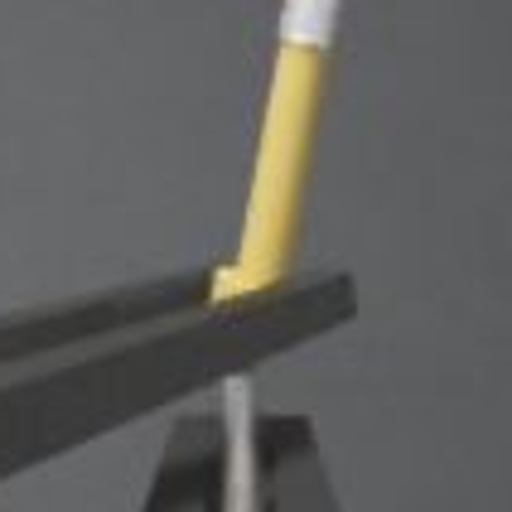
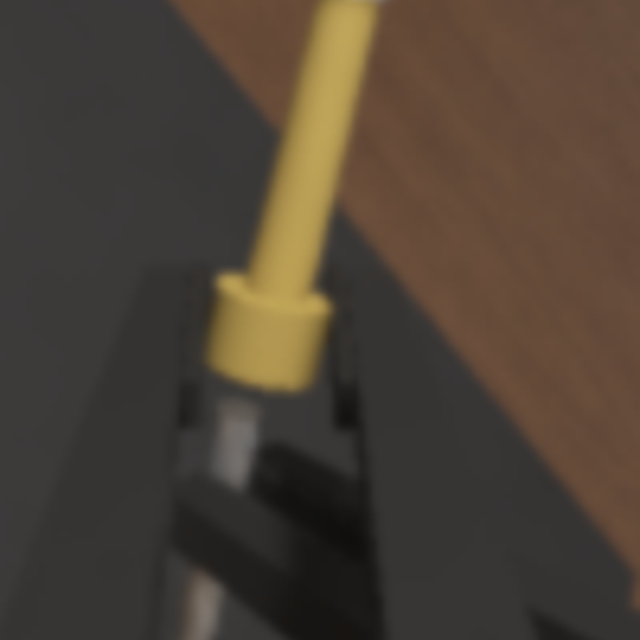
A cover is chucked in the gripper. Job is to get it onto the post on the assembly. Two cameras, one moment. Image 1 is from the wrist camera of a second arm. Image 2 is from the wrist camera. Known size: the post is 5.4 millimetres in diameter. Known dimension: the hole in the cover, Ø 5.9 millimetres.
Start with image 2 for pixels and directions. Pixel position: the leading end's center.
(257, 369)
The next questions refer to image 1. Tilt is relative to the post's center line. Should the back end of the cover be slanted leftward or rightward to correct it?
It should be slanted leftward.
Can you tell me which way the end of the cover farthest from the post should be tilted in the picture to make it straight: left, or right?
Left
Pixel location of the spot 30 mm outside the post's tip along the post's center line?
(241, 184)
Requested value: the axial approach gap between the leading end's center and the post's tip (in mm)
5.6 mm
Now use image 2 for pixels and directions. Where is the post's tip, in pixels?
(238, 410)
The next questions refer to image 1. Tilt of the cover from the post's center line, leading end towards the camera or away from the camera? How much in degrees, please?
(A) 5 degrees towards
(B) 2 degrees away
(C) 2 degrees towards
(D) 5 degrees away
A
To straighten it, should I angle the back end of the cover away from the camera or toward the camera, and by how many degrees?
Toward the camera, 5 degrees
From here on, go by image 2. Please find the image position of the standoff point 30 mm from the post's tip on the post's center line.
(286, 181)
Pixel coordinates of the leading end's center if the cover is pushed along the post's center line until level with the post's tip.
(249, 409)
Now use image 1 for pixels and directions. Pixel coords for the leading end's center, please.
(249, 338)
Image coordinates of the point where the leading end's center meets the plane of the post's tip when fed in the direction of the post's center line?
(249, 371)
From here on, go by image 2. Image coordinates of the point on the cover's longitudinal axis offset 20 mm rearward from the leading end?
(296, 209)
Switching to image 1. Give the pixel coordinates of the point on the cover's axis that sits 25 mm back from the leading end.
(279, 181)
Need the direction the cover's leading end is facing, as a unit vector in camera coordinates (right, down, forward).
[-0.18, 0.93, 0.31]
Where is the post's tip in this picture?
(241, 370)
